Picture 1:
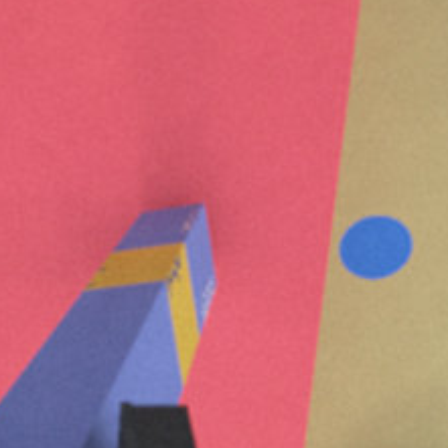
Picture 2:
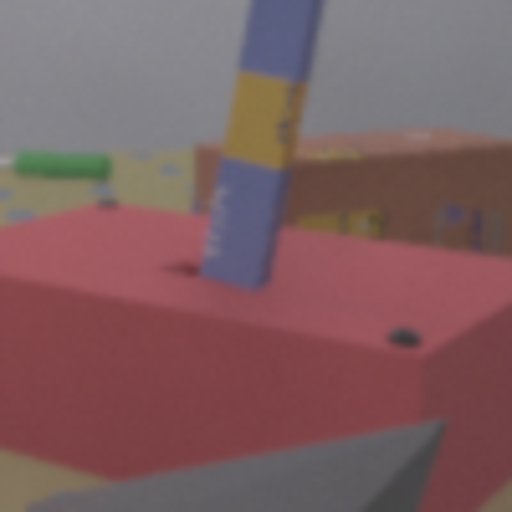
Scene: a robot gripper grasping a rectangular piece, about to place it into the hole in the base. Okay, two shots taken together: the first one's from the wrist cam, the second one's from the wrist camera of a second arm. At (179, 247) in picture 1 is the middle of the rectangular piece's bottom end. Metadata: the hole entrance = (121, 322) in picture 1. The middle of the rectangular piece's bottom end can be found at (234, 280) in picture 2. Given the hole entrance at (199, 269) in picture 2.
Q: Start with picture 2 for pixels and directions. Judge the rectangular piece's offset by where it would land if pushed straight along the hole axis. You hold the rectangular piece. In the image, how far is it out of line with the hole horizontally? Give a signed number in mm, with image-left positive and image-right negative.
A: -7.1 mm
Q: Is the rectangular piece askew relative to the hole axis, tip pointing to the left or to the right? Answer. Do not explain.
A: Left
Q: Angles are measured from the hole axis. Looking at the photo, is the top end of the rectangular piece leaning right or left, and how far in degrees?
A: Right, 9°
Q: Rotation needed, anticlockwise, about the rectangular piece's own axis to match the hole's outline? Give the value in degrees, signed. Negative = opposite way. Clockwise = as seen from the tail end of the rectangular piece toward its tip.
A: -12
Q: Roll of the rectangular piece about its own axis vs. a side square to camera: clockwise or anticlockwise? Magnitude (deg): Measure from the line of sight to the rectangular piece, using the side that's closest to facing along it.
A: Hard to tell from this view: somewhere between 41° clockwise and 2° clockwise. I'd look again from closer, or from another side.
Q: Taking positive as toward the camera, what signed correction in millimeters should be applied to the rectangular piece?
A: -13.3 mm
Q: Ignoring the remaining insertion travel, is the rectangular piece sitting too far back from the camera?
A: No.
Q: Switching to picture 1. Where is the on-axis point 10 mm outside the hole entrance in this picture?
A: (116, 353)
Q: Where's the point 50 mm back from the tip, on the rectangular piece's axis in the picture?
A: (117, 370)
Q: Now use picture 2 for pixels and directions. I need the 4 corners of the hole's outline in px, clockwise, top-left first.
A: (161, 269), (185, 261), (236, 270), (213, 278)
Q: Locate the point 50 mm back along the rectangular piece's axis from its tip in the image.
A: (282, 26)
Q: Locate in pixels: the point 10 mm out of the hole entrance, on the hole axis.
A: (199, 221)
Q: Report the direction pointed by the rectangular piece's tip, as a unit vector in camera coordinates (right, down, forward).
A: [-0.17, 0.98, 0.11]
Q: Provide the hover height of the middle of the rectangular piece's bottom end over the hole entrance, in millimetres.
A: 1.4 mm
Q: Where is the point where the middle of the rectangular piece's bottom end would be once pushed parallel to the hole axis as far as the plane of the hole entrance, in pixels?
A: (234, 287)
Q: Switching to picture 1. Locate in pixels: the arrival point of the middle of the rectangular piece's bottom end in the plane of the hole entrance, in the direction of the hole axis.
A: (179, 244)
